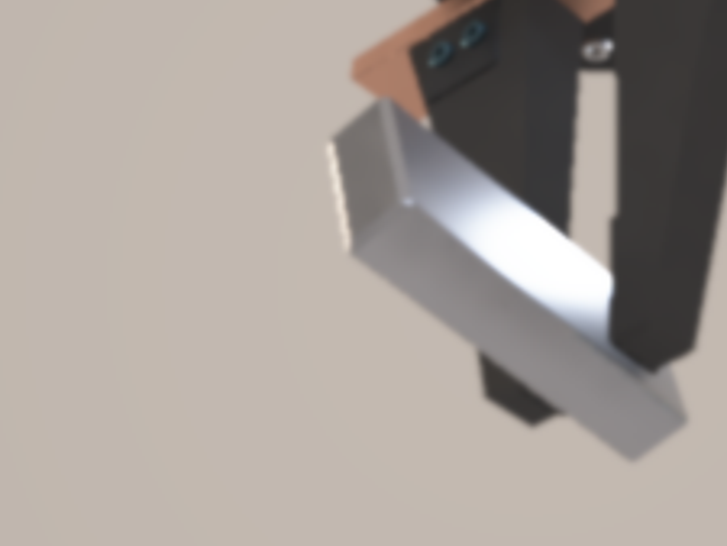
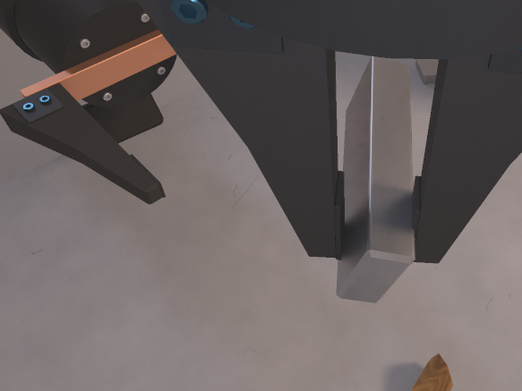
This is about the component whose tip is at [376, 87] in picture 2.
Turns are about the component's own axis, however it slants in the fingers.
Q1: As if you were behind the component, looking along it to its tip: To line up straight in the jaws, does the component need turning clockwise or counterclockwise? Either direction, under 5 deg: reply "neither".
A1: Counterclockwise
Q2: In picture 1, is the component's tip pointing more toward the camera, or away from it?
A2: Toward
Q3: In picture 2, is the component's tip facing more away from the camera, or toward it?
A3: Away
